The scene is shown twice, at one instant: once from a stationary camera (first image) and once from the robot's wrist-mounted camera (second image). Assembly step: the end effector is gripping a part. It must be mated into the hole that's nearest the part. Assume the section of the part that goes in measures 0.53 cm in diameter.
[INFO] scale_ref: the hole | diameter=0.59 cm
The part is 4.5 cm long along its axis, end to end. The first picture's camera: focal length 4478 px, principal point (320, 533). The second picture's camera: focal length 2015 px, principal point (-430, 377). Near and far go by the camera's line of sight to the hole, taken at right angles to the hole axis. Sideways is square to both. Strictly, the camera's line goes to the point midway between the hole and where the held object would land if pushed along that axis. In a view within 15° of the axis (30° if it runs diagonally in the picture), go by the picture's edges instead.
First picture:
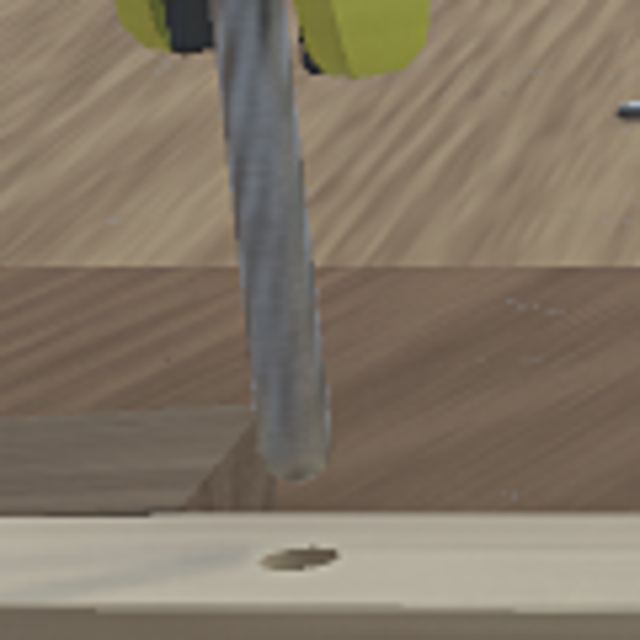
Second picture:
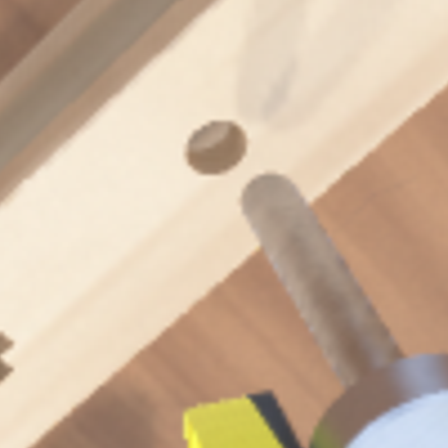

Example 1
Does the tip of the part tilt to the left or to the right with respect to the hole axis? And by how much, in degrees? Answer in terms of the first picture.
0 degrees
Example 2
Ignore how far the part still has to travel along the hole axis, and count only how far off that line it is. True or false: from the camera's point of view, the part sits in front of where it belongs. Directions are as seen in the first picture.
False
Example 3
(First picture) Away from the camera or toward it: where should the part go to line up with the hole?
Toward it
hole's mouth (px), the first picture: (299, 559)
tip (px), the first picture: (299, 481)
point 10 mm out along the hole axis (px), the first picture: (284, 423)
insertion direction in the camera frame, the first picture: [0.10, 0.96, 0.25]
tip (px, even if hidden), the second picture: (262, 187)
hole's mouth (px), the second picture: (216, 148)
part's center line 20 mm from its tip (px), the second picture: (333, 304)
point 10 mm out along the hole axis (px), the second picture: (247, 201)
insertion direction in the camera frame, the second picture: [-0.02, -0.57, 0.82]
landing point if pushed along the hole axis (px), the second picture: (246, 162)
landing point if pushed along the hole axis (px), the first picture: (306, 545)
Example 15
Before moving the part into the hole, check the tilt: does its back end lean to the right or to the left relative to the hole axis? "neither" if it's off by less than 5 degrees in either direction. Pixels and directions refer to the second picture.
neither
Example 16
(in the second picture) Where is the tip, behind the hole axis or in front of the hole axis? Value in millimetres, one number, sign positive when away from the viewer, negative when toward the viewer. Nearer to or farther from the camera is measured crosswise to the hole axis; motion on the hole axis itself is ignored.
3
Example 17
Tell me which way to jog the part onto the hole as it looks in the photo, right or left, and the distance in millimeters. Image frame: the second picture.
Left, 2 millimeters
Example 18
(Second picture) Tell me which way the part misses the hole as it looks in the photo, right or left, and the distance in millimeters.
Right, 2 millimeters
